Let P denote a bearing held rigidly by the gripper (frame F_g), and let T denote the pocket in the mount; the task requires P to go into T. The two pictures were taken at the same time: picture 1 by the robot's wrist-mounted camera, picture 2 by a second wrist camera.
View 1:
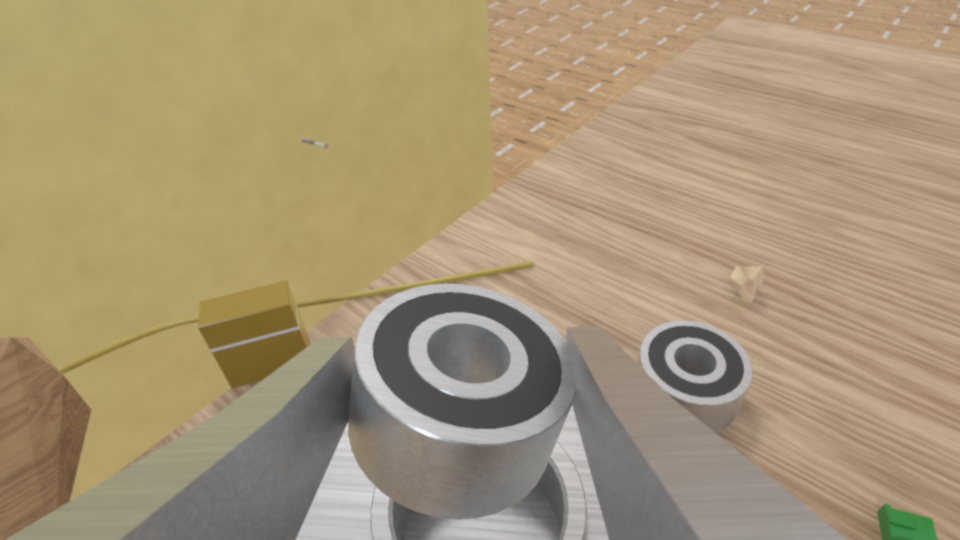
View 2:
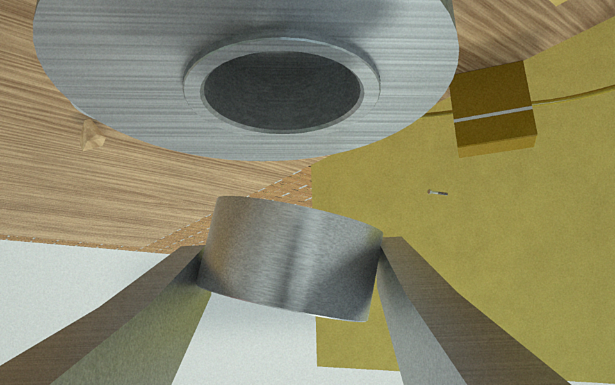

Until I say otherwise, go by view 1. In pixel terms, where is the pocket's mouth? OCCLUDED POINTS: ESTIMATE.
(477, 500)
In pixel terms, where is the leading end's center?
(451, 424)
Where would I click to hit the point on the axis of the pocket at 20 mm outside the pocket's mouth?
(474, 462)
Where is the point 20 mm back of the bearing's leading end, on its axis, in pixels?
(466, 363)
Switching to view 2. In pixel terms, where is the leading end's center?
(299, 217)
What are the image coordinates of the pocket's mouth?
(282, 99)
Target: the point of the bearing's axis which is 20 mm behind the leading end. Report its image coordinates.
(284, 289)
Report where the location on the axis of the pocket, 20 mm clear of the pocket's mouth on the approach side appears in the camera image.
(283, 161)
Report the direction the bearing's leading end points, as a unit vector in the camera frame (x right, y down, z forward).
[0.20, -0.96, 0.17]
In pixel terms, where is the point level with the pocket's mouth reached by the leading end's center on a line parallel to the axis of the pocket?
(297, 99)
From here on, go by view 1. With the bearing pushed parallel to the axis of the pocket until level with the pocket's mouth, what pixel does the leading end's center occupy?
(461, 500)
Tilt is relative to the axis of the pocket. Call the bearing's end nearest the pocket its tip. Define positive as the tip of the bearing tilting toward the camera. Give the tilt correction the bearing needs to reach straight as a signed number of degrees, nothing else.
-5
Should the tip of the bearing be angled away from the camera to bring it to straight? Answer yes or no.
yes
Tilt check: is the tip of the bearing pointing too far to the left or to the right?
left
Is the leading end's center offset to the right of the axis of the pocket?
no
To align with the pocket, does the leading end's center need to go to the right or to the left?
right
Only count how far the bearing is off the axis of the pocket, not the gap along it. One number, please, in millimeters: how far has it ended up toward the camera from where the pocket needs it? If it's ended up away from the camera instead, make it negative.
-0.7 mm
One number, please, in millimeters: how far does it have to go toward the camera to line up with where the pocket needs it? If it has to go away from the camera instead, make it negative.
+0.7 mm
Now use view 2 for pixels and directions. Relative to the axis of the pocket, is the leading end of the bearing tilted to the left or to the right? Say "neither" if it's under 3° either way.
right
